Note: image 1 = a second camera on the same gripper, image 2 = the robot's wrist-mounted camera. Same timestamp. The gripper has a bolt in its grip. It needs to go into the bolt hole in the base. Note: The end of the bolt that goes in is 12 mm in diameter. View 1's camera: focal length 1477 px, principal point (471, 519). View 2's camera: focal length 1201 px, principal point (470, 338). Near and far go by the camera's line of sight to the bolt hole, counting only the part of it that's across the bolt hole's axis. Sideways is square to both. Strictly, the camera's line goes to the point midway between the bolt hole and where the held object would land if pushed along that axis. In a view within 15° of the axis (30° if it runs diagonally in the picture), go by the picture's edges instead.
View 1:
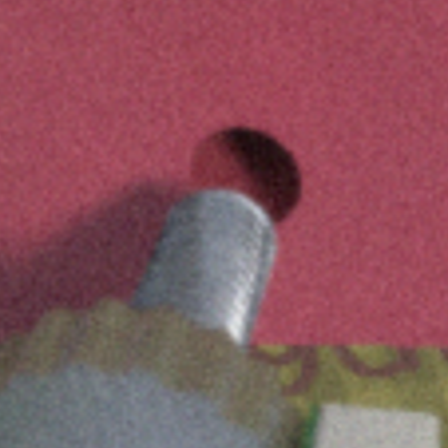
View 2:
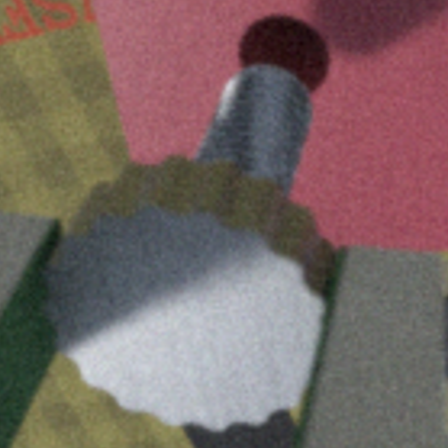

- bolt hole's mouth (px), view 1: (245, 179)
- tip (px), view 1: (222, 237)
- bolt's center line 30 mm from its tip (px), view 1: (159, 405)
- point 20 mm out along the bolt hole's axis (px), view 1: (211, 273)
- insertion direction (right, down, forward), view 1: [0.06, -0.65, 0.76]
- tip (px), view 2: (268, 104)
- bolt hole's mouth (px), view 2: (284, 58)
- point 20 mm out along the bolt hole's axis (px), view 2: (256, 132)
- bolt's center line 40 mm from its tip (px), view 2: (197, 298)
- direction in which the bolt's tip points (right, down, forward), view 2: [0.06, -0.64, 0.76]
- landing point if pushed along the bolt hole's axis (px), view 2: (286, 58)
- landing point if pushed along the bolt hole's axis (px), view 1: (243, 178)
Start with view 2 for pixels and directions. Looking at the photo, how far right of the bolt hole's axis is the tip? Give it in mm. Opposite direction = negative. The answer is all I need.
0.3
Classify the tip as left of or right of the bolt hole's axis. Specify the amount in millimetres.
right, 0.3 mm
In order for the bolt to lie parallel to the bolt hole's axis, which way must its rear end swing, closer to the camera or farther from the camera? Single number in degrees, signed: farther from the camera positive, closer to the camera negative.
0
